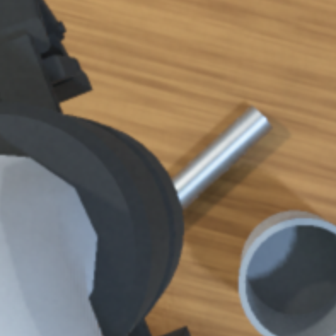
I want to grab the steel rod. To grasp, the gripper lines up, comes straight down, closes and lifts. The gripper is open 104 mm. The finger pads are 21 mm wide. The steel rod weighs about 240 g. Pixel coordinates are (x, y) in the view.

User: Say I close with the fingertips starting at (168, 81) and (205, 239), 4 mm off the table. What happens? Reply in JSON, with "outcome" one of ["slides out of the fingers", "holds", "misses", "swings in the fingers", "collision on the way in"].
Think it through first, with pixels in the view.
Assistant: Way in: clear.
The fingers overlap it by 17 mm from their tips.
Width at the pads: 28 mm
Once gripped, the pads press on it head-on.
Weight: about 240 g
Center of mass: (205, 168), 12 mm horizontally from the middle of where it's gripped
The pads can hold that.
Answer: {"outcome": "holds"}
